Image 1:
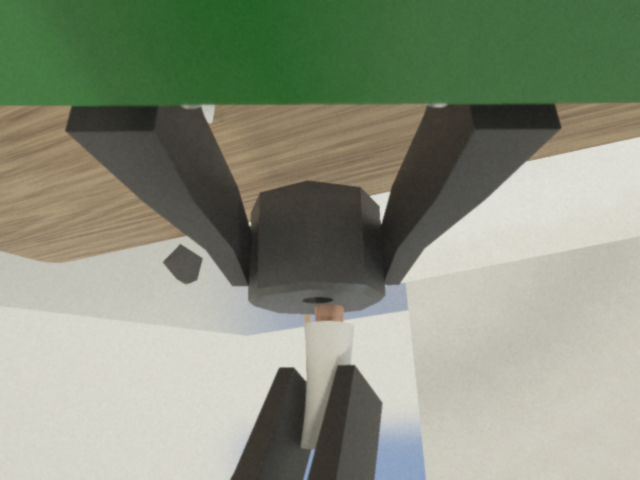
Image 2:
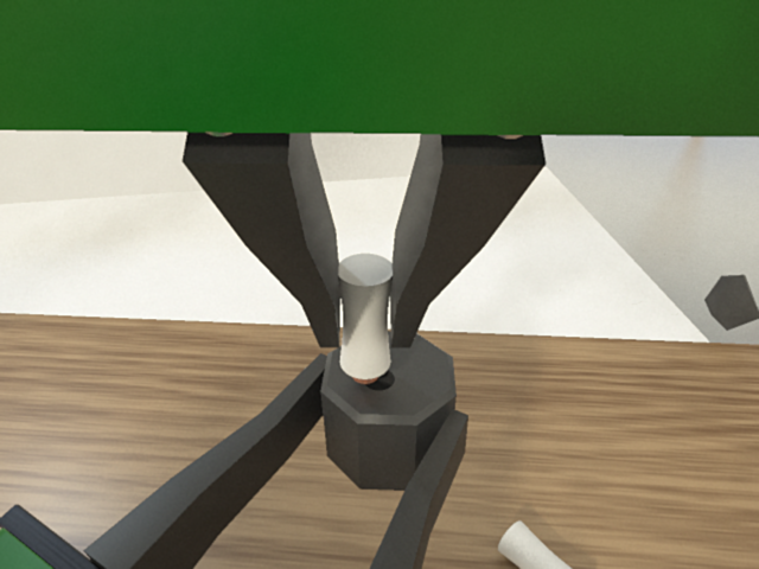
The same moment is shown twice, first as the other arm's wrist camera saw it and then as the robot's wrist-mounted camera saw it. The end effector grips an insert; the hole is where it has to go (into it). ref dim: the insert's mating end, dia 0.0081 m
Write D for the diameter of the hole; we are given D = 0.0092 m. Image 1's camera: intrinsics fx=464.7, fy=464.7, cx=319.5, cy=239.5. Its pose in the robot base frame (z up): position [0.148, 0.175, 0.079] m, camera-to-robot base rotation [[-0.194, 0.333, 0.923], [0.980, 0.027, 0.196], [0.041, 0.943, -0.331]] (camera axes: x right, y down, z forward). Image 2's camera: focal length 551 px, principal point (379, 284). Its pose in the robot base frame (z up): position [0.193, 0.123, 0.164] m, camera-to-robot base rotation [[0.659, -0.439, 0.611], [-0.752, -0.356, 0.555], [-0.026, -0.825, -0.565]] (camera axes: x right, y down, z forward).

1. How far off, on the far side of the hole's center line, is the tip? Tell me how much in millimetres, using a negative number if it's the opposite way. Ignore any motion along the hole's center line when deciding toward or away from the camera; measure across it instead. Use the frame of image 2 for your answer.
-0.3
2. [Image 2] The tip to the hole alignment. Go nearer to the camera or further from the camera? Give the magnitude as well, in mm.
0.3 mm further
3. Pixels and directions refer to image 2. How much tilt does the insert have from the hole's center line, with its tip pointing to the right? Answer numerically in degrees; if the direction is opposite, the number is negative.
-1
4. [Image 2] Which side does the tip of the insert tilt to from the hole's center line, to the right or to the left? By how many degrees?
1° left
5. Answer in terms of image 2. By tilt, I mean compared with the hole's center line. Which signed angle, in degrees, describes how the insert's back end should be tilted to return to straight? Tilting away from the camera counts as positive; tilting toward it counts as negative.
+2°
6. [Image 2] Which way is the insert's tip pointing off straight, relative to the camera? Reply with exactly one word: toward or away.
away
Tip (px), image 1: (329, 306)
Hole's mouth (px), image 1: (317, 300)
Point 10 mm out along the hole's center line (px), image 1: (318, 335)
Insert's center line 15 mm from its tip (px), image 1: (328, 361)
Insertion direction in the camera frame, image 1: [-0.02, -0.94, 0.33]
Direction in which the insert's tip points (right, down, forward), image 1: [0.02, -0.94, 0.34]
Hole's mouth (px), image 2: (379, 379)
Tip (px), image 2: (365, 374)
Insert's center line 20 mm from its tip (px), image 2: (365, 320)
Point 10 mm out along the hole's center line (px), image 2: (378, 353)
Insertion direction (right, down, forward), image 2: [0.01, 0.82, 0.57]
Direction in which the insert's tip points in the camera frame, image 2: [-0.02, 0.80, 0.60]
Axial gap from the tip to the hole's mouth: 2.4 mm
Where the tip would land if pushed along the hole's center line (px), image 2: (365, 380)
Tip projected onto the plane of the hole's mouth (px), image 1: (329, 298)
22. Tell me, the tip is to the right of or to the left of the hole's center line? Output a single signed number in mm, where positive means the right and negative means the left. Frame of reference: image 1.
3.2
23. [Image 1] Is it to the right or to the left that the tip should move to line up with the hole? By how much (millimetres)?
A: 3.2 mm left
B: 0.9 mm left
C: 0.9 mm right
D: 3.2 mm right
A
